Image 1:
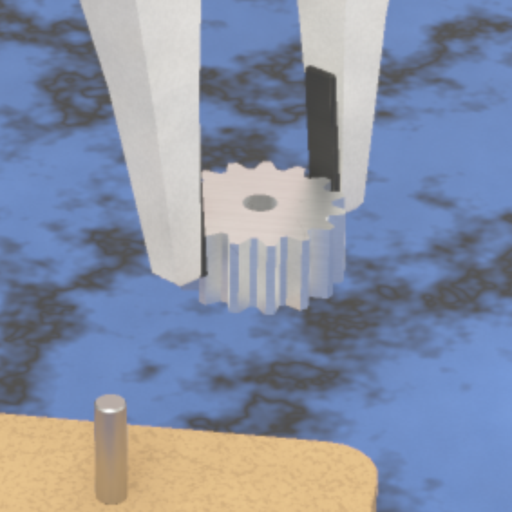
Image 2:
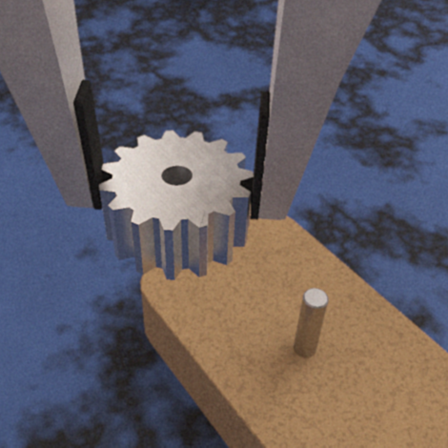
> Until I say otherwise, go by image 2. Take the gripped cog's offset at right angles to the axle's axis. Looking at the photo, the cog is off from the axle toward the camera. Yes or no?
No
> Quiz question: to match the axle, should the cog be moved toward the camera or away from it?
Toward it
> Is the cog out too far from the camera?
Yes
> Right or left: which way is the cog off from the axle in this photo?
It's off to the left.
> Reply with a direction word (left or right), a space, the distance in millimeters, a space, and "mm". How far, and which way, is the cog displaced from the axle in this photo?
left 36.7 mm
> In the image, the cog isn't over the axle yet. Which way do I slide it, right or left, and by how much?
Right, 36.7 mm
